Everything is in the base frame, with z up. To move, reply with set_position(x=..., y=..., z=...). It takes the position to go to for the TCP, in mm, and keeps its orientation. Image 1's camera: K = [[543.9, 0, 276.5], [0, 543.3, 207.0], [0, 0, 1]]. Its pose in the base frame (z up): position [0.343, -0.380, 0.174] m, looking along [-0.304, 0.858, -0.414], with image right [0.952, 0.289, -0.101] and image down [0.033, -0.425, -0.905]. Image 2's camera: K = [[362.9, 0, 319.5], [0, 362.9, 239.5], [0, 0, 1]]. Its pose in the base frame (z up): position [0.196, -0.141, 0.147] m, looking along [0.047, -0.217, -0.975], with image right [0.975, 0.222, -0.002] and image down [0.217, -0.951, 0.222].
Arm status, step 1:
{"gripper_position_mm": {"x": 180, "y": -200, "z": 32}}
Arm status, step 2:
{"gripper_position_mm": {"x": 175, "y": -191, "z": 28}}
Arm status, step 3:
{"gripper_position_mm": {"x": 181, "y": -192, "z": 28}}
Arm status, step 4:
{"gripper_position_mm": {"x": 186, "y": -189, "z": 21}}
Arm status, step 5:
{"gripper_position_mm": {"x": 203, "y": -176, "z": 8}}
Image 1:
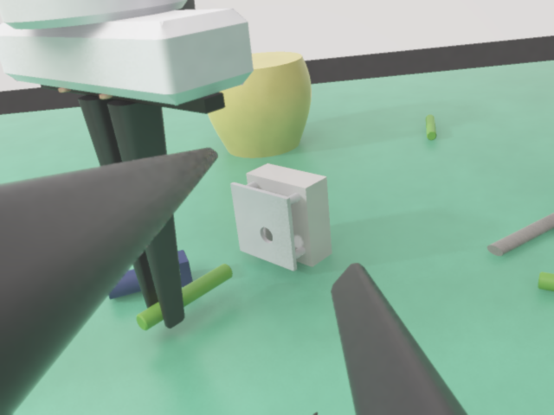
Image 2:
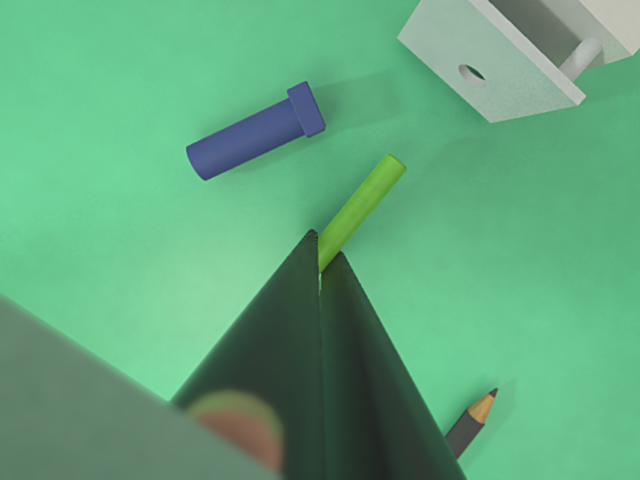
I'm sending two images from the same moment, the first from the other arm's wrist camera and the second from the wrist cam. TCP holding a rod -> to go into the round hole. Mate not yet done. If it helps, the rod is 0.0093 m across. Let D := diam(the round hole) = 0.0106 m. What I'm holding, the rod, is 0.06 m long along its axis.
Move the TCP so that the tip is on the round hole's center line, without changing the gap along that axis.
set_position(x=203, y=-176, z=16)
